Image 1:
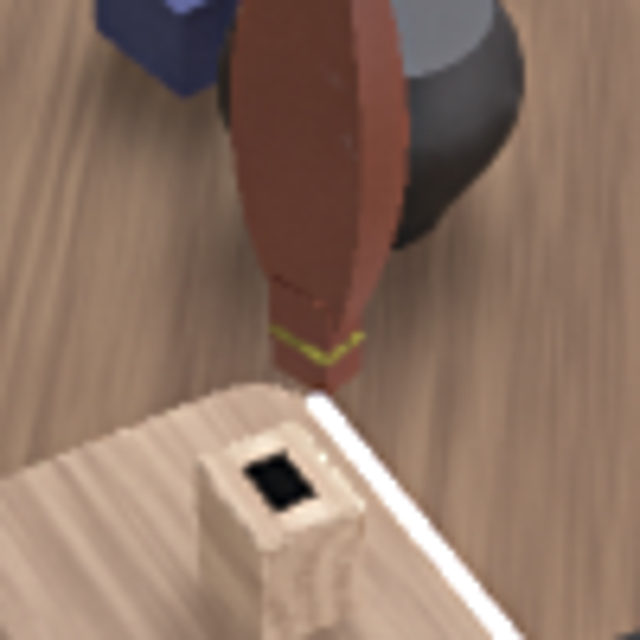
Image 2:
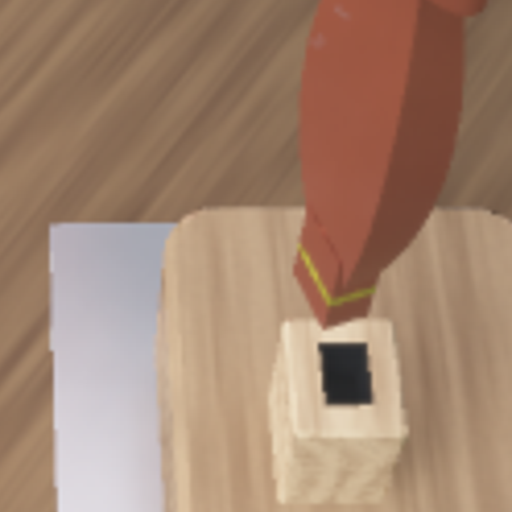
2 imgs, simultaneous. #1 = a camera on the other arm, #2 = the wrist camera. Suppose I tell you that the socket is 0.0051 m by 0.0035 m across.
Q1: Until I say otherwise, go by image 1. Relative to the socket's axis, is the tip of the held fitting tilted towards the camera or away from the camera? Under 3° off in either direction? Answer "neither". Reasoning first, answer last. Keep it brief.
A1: If it were straight, the held fitting would be seen about 46° from end-on
It's seen about 46° from end-on
Its top leans 46 - 46 = 0°
Answer: neither
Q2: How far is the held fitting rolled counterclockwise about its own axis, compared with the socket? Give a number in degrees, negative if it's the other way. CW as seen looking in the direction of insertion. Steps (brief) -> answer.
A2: Across its tip, its midline runs from (287, 353) to (343, 387)
Matched to the socket, that would run from (297, 347) to (334, 393)
So it's rolled about 19° counterclockwise
Answer: 19
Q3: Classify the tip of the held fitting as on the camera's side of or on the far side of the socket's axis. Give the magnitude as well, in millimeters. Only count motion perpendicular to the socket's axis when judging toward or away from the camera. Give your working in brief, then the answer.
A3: Image 1: tip at (315, 370), socket at (279, 481)
Image 2: tip at (329, 296), socket at (346, 374)
Let g be the gap along the axis, d the offset away from image 1's camera, and s the offset to the right in image 1
s ≈ 2.3 mm
In image 1 it looks 7.2 mm out along the axis: 0.69 g + 0.72 d - 0.01 s = 7.2
In image 2 it looks 4.7 mm out along the axis: 0.53 g - 0.83 d + 0.17 s = 4.7
Solving: g = 9.5 mm, d = 0.9 mm
Answer: far side, 0.9 mm
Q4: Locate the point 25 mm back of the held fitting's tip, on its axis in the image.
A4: (318, 54)
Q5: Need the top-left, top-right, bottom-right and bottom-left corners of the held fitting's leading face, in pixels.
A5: (270, 366), (303, 339), (360, 373), (327, 401)
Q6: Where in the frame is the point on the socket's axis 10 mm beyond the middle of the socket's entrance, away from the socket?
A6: (279, 373)
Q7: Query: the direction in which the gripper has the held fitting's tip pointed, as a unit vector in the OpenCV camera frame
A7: [0.05, 0.62, 0.79]
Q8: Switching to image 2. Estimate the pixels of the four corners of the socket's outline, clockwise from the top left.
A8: (318, 343), (367, 343), (374, 405), (324, 405)
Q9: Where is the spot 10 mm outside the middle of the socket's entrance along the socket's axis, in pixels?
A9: (367, 297)
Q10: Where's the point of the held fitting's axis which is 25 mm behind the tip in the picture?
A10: (391, 49)
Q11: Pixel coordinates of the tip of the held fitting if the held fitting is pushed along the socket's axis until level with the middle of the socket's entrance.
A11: (311, 369)
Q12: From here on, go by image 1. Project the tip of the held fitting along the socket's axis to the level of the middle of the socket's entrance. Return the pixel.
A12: (313, 472)
